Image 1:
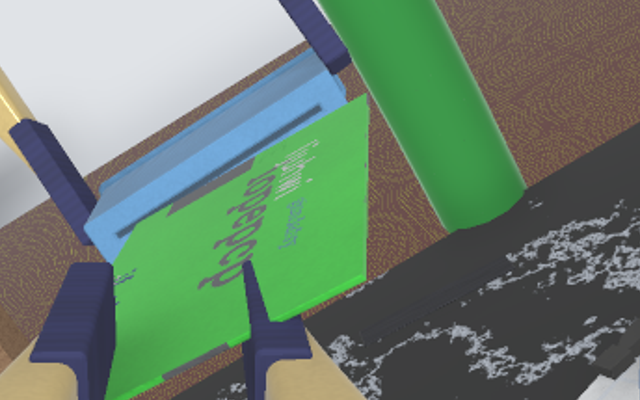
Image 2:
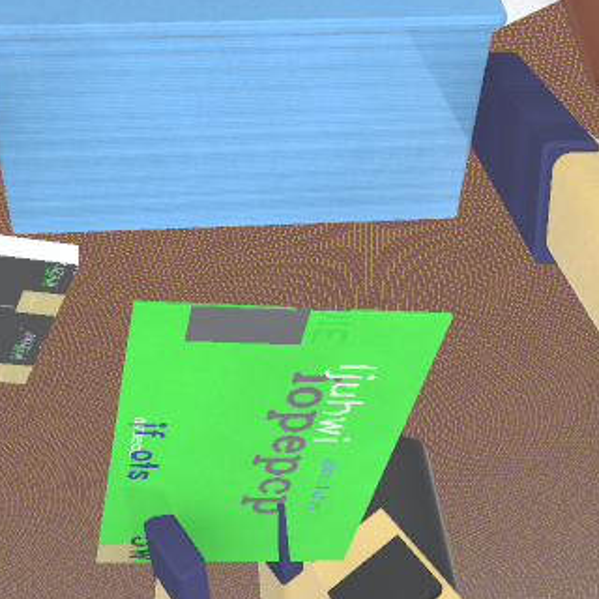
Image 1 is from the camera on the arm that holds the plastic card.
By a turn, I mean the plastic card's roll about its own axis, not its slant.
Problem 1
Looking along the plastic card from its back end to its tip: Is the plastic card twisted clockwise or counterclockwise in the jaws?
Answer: Counterclockwise
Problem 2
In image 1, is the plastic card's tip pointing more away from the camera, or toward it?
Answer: Away
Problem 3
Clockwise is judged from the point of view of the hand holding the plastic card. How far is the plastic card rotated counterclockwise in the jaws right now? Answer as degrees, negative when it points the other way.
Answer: 32
